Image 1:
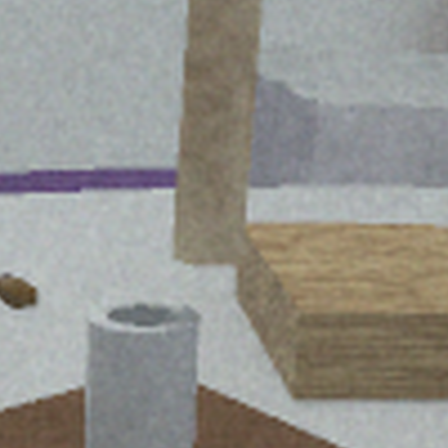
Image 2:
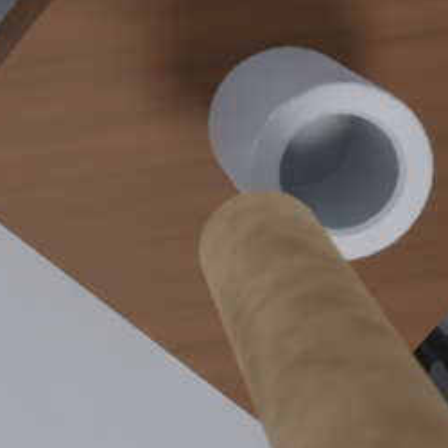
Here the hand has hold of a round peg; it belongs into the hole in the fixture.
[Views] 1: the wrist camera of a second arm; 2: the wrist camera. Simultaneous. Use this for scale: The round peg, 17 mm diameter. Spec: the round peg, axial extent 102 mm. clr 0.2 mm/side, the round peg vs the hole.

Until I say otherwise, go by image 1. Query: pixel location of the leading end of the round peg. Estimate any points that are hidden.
(207, 258)

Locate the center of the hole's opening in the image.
(143, 313)

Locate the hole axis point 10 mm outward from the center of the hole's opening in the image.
(144, 273)

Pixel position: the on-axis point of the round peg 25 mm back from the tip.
(214, 155)

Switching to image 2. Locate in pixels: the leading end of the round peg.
(261, 249)

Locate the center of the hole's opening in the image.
(340, 173)

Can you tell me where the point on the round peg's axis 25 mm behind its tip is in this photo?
(299, 321)

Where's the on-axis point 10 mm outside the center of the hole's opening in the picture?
(359, 190)

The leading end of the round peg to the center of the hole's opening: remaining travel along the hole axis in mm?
12.8 mm

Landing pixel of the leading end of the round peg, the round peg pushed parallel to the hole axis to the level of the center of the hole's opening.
(244, 223)

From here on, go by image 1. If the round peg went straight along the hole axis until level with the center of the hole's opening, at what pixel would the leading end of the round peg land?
(204, 309)

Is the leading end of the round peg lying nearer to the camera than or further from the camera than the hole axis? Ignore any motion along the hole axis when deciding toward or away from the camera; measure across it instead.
Further

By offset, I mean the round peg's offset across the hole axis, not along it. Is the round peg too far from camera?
Yes

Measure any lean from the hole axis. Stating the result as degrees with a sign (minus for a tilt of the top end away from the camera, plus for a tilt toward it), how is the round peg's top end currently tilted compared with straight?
-3°

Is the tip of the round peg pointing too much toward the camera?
Yes

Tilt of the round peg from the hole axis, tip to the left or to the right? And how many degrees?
1 degree left

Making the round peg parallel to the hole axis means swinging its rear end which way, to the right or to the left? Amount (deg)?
1 degree left

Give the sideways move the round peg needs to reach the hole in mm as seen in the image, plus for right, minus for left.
-14.6 mm

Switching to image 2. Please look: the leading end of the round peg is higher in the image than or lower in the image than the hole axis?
Lower

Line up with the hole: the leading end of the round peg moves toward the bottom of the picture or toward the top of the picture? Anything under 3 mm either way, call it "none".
Up
